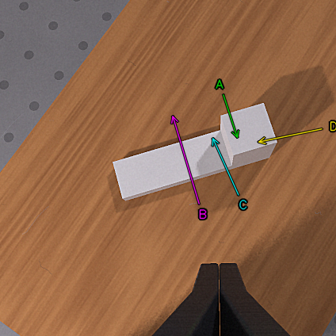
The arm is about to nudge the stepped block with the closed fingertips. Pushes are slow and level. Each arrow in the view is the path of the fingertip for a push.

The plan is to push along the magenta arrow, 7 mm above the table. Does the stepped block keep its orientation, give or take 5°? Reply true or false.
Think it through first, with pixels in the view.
The push goes from [199, 204] to [172, 116].
In the view, it goes mostly up.
The center of mass is at [215, 149].
The push's line passes left of the center of mass.
Pushing up, left of the center of mass, turns it clockwise.
Answer: false
